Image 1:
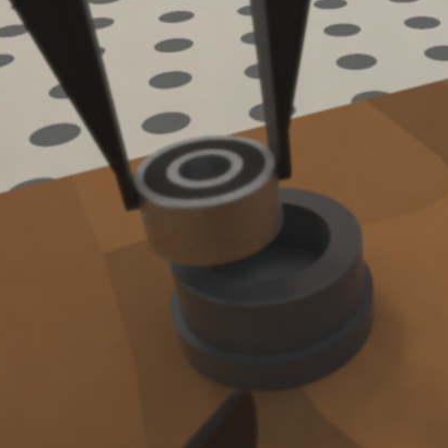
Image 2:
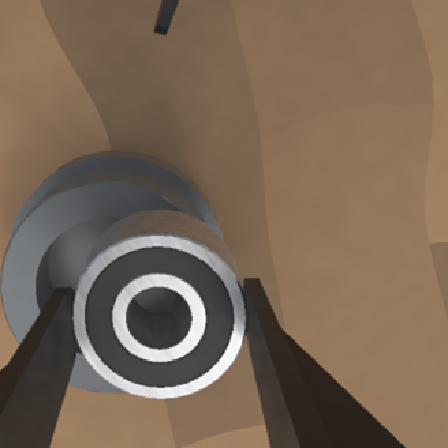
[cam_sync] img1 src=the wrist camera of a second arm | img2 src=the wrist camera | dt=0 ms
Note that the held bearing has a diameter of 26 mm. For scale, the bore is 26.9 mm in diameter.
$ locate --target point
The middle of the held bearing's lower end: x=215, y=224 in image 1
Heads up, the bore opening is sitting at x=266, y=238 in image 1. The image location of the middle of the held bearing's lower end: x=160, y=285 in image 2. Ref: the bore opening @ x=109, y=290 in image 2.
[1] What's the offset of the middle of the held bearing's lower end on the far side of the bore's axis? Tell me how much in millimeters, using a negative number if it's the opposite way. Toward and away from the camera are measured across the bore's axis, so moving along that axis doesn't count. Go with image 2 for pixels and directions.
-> -5.9
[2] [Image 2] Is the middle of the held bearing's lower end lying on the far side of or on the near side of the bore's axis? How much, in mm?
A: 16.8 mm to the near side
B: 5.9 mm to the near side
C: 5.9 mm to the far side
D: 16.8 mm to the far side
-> B
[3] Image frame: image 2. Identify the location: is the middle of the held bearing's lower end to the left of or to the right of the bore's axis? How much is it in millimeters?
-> Right, 8.6 mm
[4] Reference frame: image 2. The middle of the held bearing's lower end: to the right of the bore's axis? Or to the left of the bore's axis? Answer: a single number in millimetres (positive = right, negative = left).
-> +8.6
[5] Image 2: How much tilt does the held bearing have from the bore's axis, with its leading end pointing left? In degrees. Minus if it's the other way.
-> +0.4
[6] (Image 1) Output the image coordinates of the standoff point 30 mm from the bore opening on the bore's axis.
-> x=248, y=108
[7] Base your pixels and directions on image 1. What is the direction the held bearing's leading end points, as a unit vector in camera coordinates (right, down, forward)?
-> [0.03, 0.83, 0.56]
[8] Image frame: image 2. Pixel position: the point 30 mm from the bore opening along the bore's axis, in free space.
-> x=87, y=371
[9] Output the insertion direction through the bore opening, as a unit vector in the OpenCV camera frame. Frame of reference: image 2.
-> [0.06, -0.12, 0.99]
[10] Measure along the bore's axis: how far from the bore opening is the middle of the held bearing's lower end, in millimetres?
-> 8.9 mm
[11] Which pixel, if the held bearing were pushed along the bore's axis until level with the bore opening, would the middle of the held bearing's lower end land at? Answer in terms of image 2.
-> x=161, y=267
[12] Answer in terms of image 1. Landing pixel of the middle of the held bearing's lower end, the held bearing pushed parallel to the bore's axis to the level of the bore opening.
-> x=222, y=260
